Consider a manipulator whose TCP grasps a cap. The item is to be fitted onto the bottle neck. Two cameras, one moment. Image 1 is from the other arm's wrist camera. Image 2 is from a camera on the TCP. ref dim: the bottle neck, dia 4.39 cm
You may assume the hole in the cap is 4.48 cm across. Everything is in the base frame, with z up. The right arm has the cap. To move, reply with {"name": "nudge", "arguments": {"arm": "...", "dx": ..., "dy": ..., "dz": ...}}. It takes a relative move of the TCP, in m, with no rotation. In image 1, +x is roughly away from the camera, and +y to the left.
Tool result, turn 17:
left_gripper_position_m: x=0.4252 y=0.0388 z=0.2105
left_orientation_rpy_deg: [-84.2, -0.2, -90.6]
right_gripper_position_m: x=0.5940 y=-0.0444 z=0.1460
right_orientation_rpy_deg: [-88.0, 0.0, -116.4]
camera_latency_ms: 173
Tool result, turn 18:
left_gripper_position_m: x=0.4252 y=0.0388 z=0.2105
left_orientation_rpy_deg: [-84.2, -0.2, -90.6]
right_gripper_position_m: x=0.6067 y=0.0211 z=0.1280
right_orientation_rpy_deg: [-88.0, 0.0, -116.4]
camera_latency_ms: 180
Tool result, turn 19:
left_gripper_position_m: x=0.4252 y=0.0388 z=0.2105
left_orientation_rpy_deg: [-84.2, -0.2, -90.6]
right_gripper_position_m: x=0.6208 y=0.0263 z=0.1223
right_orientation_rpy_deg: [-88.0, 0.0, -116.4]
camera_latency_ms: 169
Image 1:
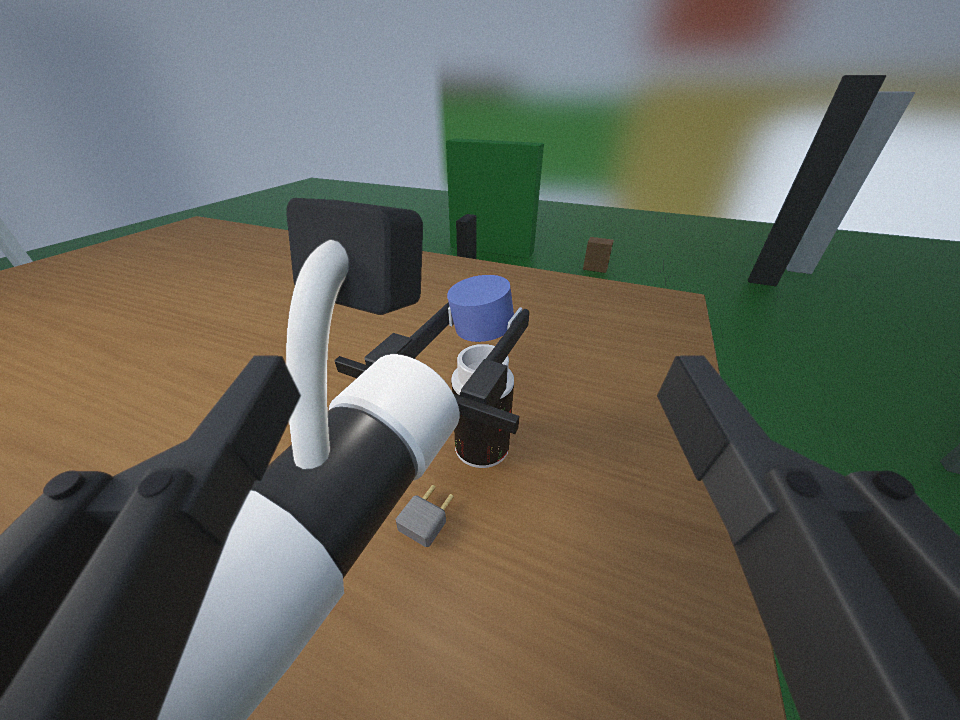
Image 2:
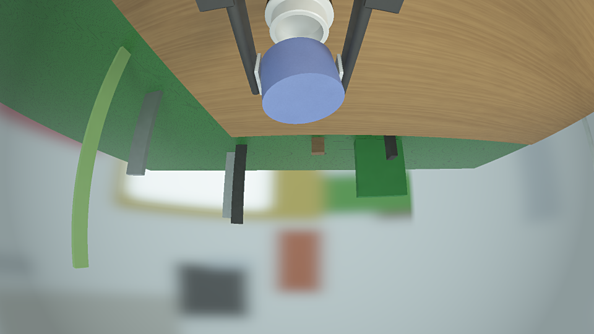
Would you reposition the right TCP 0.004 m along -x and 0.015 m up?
{"name": "nudge", "arguments": {"arm": "right", "dx": -0.0040, "dy": 0.0000, "dz": 0.0150}}

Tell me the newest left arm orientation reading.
[-84.2, -0.2, -90.6]

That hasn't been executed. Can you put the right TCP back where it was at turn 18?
{"name": "nudge", "arguments": {"arm": "right", "dx": -0.0141, "dy": -0.0052, "dz": 0.0057}}
